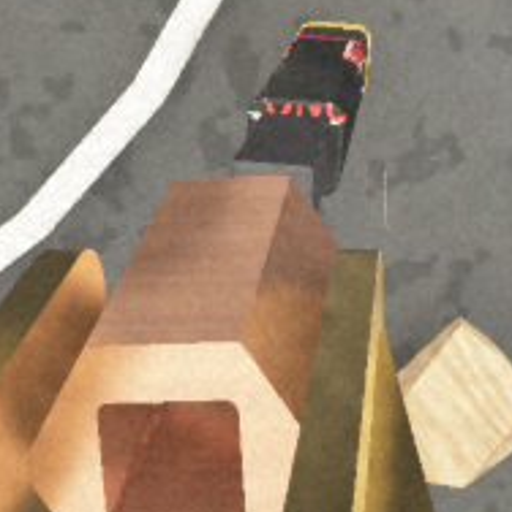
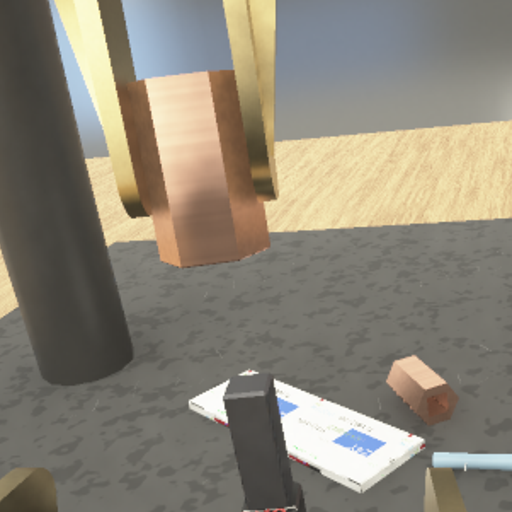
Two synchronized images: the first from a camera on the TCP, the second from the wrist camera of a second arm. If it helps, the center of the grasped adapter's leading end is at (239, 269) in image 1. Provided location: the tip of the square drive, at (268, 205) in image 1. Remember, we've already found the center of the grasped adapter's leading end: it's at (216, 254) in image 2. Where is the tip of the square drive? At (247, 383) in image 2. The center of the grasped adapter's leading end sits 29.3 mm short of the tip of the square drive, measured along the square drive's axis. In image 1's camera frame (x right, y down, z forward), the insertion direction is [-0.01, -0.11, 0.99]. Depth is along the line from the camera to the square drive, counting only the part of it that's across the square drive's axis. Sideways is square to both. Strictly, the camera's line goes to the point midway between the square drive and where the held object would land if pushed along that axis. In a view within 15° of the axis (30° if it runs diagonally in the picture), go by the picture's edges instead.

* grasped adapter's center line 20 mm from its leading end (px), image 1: (203, 374)
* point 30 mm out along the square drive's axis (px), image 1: (231, 289)
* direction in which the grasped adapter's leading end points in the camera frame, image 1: [0.00, -0.22, 0.98]
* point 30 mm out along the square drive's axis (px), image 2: (219, 248)
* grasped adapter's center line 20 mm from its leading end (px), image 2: (197, 150)
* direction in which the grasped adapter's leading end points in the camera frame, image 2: [0.12, 0.95, 0.29]
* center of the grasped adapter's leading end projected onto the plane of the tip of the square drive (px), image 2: (244, 387)
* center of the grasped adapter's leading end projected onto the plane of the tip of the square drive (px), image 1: (273, 191)
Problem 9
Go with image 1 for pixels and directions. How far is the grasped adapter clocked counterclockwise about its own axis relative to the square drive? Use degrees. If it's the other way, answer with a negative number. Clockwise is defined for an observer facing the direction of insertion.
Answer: 7
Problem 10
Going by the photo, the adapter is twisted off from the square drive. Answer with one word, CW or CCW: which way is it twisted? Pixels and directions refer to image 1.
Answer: CCW
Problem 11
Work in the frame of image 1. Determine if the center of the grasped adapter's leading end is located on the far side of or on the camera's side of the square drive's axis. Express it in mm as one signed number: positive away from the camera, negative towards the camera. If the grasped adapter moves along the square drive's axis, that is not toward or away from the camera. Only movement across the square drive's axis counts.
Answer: -1.8
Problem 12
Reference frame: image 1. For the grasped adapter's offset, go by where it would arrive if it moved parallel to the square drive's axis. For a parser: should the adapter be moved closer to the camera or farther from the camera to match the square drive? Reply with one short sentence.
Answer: It should be moved farther from the camera.
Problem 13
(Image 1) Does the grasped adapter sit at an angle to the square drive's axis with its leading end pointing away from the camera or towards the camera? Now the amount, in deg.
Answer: towards, 6°
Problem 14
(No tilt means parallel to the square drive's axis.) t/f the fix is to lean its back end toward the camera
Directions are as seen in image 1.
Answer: true
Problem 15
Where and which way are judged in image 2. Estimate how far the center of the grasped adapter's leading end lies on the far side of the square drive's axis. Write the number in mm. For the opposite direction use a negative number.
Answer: -1.6
